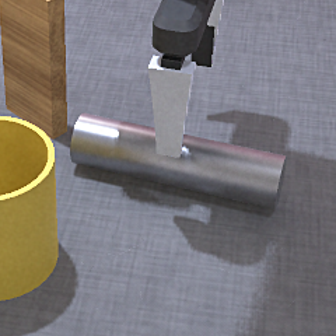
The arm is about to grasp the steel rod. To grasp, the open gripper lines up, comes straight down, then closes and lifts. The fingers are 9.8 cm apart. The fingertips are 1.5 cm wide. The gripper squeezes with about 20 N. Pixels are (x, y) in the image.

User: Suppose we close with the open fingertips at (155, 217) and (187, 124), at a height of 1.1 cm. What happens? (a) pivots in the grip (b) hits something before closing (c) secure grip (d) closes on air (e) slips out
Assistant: c
